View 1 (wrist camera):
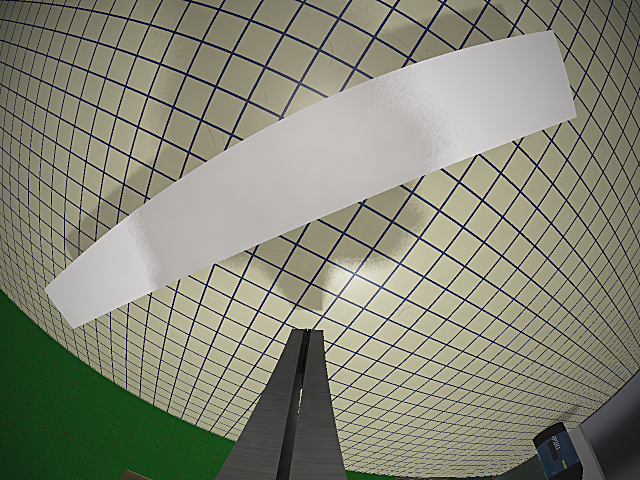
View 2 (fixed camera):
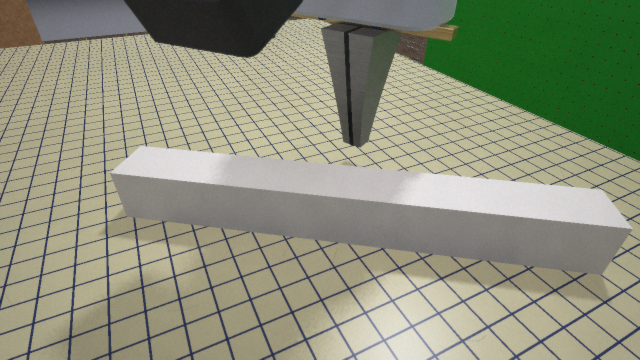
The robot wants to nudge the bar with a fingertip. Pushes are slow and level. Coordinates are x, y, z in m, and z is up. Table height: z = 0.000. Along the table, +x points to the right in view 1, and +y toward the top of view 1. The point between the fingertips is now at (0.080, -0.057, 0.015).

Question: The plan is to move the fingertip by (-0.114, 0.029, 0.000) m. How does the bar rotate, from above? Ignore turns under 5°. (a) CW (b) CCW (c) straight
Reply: a

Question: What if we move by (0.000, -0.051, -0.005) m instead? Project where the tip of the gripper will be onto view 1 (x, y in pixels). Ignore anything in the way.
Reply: (311, 389)

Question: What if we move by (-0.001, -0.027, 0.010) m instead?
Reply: (306, 387)

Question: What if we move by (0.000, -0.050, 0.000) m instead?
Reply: (310, 396)

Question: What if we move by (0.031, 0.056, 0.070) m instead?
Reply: (466, 400)
